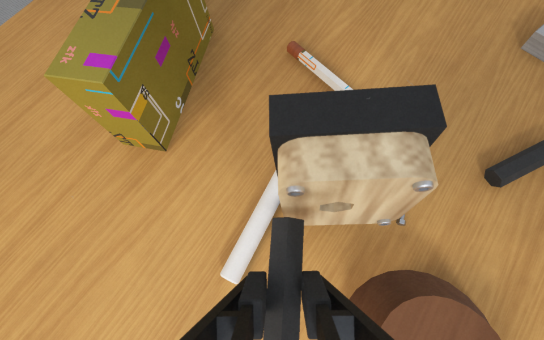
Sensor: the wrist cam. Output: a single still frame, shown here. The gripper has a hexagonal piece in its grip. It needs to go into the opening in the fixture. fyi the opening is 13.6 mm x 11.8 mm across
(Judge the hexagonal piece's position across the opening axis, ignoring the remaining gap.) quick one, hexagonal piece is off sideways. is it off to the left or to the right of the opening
to the left

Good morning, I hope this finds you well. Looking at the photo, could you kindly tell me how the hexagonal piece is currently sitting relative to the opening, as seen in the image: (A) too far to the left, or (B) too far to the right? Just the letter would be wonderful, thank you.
A

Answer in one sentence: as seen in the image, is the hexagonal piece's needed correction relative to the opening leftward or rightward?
Its needed correction is rightward.

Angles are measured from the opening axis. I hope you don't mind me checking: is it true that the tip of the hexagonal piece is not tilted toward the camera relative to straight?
No

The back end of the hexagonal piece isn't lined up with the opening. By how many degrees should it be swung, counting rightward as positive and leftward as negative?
+5°

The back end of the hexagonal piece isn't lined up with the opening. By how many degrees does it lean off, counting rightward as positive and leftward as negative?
-5°
